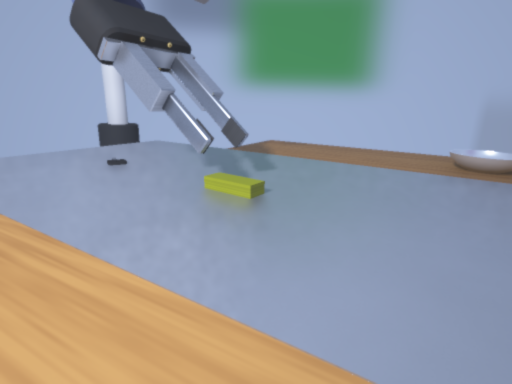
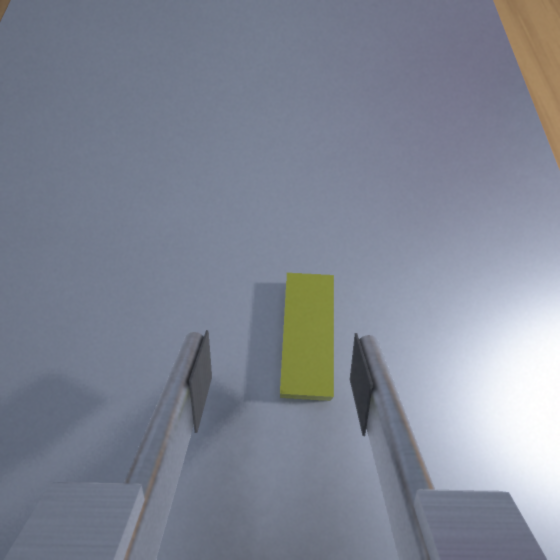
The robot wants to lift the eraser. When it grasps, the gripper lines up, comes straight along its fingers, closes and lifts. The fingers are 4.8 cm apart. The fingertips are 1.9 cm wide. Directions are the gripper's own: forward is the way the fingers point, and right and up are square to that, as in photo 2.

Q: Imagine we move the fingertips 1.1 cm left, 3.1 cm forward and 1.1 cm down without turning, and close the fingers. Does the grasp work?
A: No.

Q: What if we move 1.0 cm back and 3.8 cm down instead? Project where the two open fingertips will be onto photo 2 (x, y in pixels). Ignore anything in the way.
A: (212, 459) and (346, 461)
